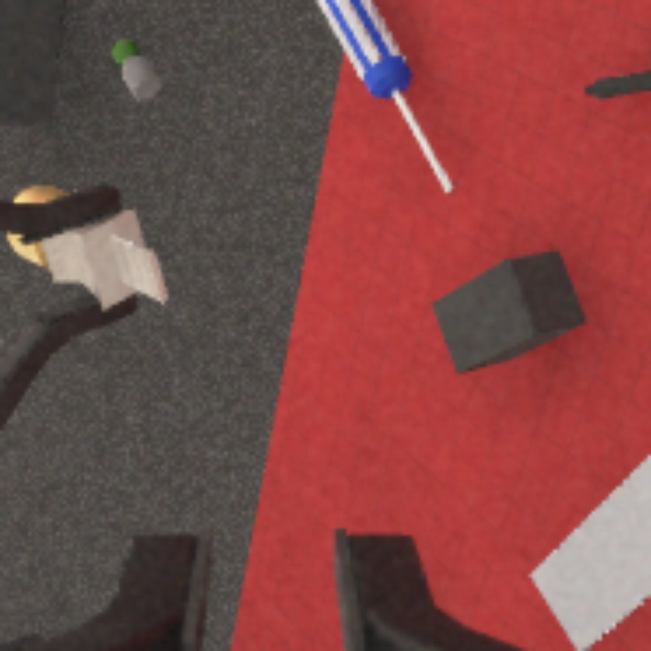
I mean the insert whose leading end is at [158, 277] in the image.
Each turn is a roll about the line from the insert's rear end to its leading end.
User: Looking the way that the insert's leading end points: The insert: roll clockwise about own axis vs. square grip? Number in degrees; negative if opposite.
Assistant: 7

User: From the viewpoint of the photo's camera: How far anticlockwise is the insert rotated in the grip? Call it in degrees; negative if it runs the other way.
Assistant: 7
